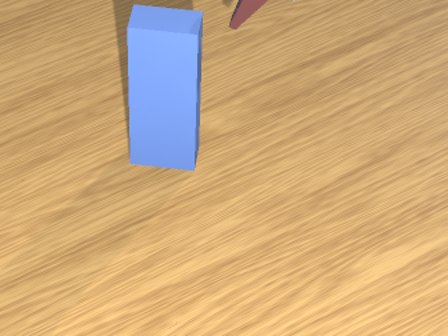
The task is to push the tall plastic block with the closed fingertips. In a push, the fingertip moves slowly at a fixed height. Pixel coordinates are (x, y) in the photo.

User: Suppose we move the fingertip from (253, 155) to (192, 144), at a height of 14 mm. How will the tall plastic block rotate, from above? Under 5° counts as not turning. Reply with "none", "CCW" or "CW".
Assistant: none
